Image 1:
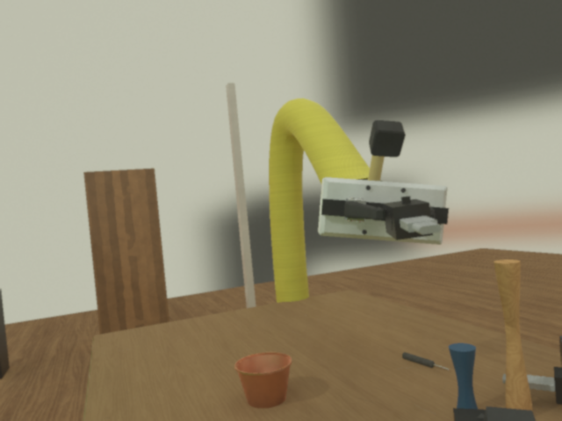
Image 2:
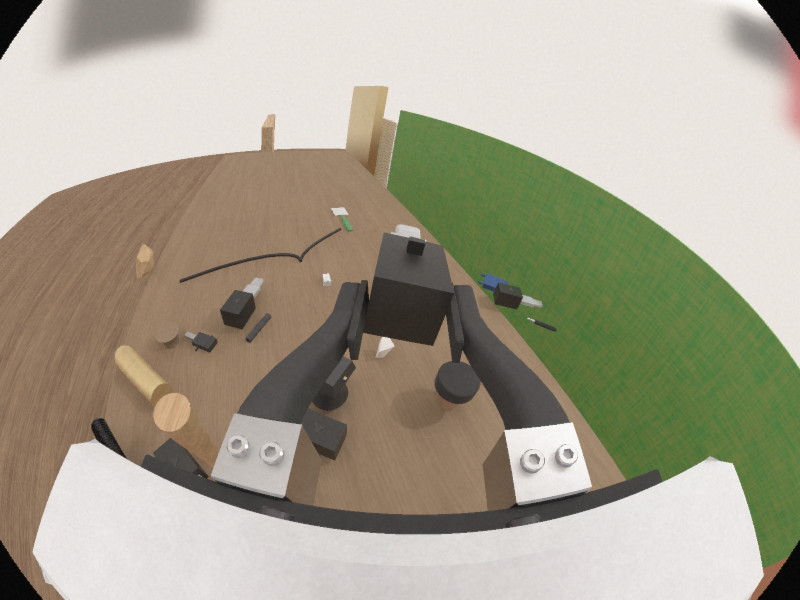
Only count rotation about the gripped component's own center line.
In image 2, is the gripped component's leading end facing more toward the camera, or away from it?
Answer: Away
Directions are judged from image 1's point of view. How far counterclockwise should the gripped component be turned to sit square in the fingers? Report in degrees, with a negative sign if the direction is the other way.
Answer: -12.3
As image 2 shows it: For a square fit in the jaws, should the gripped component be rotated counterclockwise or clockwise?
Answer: Counterclockwise
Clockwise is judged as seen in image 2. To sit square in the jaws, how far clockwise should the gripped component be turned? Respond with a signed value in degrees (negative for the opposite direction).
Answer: -12.3
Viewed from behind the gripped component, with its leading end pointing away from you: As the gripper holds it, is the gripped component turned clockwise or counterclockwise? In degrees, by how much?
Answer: 12.3° clockwise
